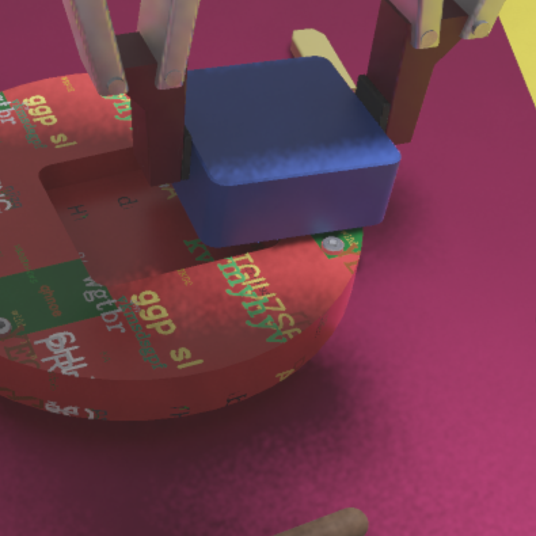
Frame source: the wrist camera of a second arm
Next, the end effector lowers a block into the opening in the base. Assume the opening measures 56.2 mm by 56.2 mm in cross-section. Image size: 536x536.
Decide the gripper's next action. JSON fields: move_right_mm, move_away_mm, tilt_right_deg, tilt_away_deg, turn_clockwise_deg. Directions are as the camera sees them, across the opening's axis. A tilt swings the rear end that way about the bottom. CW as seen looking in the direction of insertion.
{"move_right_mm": -30.2, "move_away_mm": -13.4, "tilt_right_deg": -2, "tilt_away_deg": -1, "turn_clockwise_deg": -5}
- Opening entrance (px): [155, 204]
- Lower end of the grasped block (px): [262, 178]
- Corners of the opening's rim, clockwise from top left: [33, 168], [204, 131], [286, 243], [97, 289]
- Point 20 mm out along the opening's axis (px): [158, 149]
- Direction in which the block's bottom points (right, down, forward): [-0.02, 0.72, 0.70]
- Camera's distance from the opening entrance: 33.8 cm
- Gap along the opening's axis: 2.4 mm
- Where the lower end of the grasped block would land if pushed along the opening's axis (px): [261, 184]
